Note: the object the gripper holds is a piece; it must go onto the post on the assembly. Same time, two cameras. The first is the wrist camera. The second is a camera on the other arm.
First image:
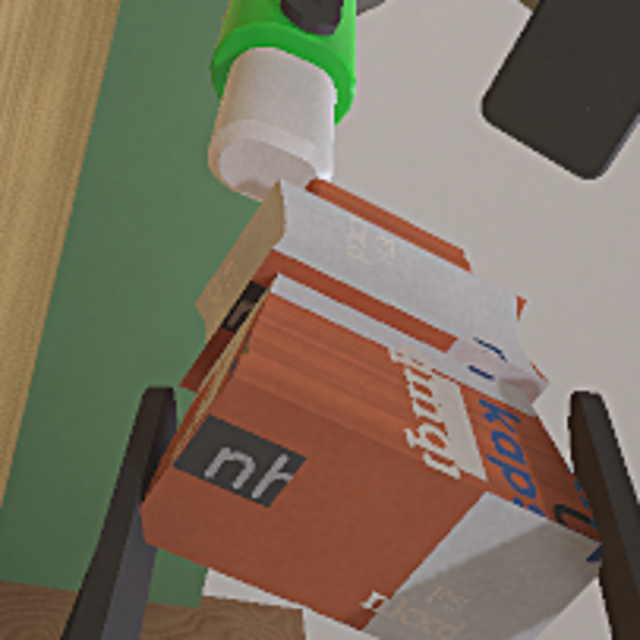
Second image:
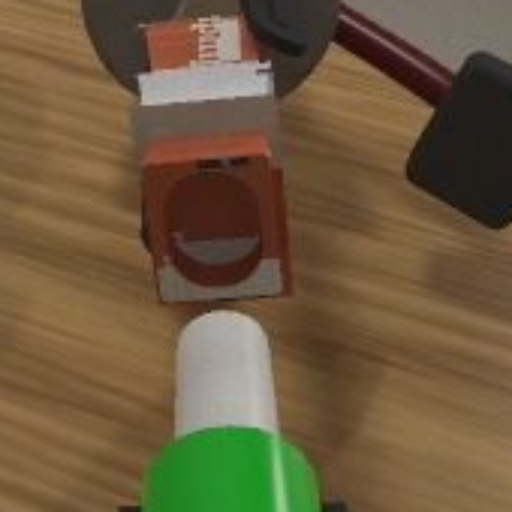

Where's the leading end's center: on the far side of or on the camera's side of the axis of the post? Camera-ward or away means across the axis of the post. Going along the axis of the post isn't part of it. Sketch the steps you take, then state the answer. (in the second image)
The second image: leading end at (213, 231), post at (222, 357)
The first image: leading end at (358, 263), post at (268, 173)
Let g be the gap along the axis, d the offset away from the second image's camera, and s the offset to the right in the second image
s ≈ -0.7 mm
In the second image it looks 19.1 mm out along the axis: 0.63 g - 0.78 d = 19.1
In the first image it looks 14.9 mm across the axis (right is positive): -0.95 d + 0.3 s = 14.9
Solving: g = 10.6 mm, d = -15.9 mm
=> camera's side
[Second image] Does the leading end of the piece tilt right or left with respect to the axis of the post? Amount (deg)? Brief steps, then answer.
Leading end at (213, 231)
30 mm back along its center line: (216, 147)
If it were straight, that would be at (210, 149)
The difference has a component of 6.0 px right
At about 5.21 px/mm, that's 6.0 / 5.21 = 1.2 mm
Its back end leans asin(1.2 / 30) = 2° that way, so its leading end points left
=> left, 2°
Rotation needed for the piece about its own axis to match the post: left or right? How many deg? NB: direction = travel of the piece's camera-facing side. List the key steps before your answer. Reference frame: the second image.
Across its leading end, its midline runs from (151, 236) to (276, 226)
Matched to the post, that would run from (150, 232) to (276, 230)
So it's rolled about 4° left
=> right, 4°
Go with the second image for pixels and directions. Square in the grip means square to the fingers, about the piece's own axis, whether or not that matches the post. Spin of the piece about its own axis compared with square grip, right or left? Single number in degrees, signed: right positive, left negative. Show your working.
Across its leading end, its midline runs from (151, 236) to (276, 226)
Square in the fingers, that would run from (156, 206) to (269, 255)
So it's rolled about 32° left
=> -32
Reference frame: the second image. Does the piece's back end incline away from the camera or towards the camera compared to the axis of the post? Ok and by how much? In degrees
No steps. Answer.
towards, 1°
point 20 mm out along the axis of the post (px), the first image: (254, 261)
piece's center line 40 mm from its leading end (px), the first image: (369, 518)
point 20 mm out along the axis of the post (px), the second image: (219, 282)
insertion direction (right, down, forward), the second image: [0.00, 0.36, -0.93]
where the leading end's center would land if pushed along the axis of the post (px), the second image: (214, 269)
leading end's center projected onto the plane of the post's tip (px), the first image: (358, 215)
